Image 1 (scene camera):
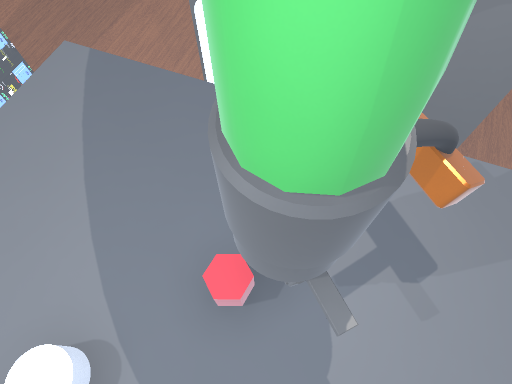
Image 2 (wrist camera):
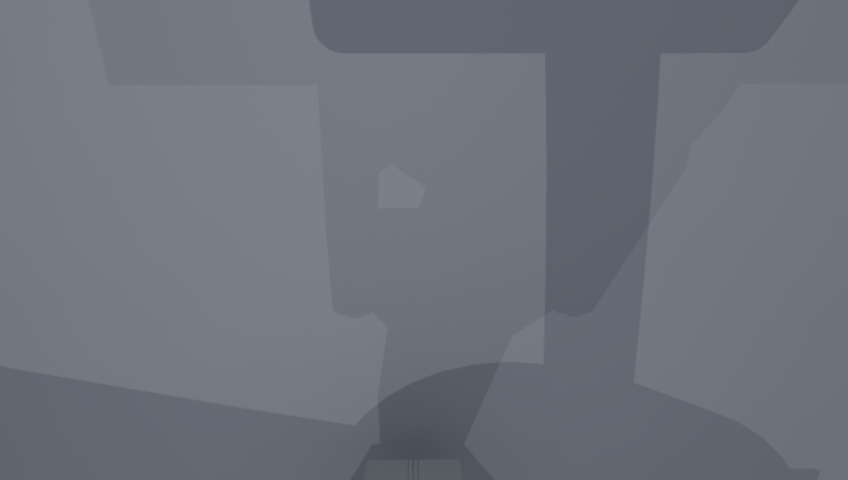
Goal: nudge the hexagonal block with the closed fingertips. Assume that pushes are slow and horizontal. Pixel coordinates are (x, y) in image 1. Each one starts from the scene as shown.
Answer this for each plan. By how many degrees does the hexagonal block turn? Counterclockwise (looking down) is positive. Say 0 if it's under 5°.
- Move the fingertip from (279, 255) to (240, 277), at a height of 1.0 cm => 0
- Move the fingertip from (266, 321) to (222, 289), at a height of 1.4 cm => -42
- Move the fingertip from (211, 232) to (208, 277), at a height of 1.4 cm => 36
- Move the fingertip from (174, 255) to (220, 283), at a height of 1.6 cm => 32
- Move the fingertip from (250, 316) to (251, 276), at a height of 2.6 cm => 42
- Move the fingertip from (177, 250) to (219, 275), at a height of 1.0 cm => 0
